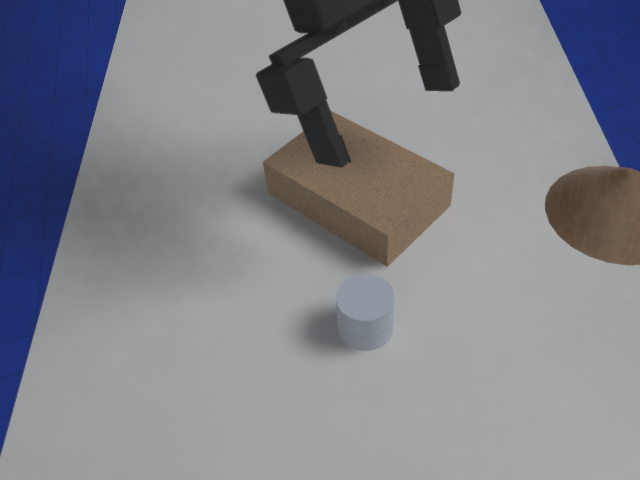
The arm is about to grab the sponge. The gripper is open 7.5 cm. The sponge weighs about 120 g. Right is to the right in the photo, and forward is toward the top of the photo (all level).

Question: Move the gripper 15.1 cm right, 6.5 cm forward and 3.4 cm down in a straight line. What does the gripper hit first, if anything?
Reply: Nothing
